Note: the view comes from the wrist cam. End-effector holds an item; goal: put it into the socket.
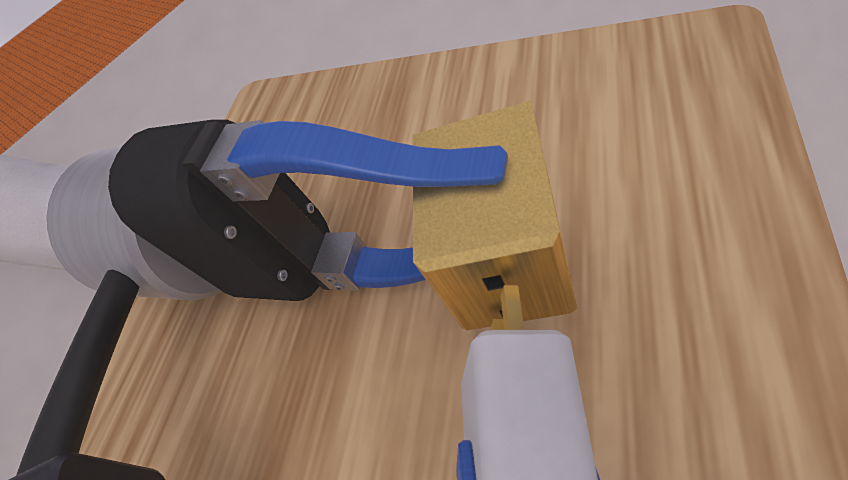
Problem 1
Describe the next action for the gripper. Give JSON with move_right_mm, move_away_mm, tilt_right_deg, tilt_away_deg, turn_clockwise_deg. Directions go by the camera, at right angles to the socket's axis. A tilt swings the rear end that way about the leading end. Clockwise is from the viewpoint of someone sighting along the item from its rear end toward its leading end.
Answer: {"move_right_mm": 0.0, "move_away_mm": 0.3, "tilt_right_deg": 0, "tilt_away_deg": 0, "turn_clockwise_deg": -21}
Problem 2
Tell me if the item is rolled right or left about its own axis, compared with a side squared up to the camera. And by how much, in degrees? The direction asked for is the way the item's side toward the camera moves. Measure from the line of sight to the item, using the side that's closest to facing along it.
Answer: Right, 12°
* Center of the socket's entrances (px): (502, 299)
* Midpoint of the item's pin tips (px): (503, 306)
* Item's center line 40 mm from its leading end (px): (519, 446)
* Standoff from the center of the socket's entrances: 3 mm
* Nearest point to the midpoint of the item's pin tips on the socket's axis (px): (503, 306)
